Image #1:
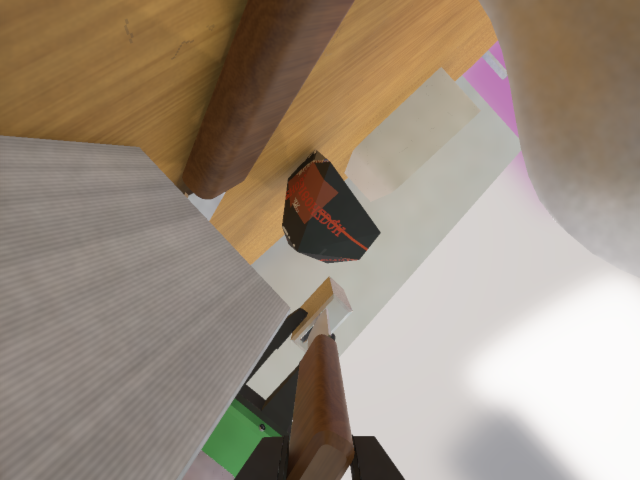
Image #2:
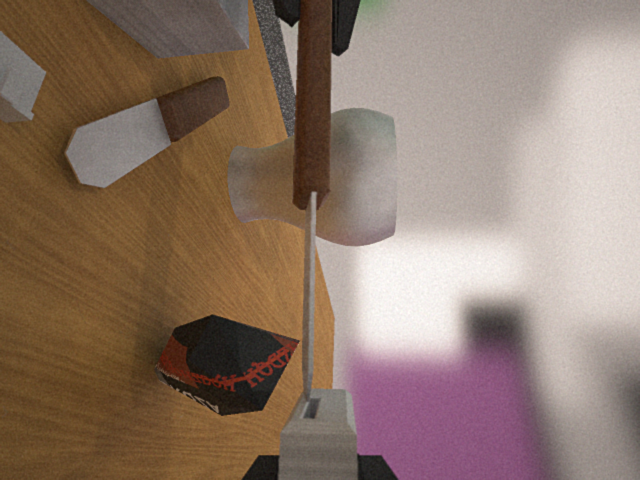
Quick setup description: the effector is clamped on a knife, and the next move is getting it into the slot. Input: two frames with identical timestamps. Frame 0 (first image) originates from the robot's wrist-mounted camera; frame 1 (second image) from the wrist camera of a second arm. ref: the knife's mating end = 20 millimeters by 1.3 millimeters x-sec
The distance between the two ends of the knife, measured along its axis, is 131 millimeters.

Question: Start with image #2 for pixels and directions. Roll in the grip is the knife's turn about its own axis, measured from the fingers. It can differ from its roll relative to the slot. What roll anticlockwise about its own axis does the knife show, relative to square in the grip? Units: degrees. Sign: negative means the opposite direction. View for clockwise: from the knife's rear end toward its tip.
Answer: -32

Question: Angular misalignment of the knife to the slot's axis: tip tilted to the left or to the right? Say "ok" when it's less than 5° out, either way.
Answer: ok

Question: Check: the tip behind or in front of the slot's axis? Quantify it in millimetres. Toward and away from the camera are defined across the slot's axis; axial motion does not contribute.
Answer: 6.3 mm behind

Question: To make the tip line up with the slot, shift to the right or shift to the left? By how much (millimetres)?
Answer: 1.6 mm right

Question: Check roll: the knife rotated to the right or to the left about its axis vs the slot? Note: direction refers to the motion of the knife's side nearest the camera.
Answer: Right
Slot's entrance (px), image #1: (313, 328)
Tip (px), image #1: (318, 319)
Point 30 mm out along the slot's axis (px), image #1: (313, 345)
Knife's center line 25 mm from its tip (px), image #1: (318, 331)
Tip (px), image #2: (306, 397)
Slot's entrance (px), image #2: (312, 405)
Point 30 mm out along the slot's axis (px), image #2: (314, 289)
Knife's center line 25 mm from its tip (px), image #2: (308, 306)
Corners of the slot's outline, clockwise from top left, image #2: (310, 396), (320, 396), (314, 418), (302, 417)
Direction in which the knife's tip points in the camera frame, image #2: [-0.01, 0.98, -0.22]
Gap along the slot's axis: 0.6 mm
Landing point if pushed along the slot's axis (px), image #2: (306, 400)
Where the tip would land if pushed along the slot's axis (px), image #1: (318, 319)
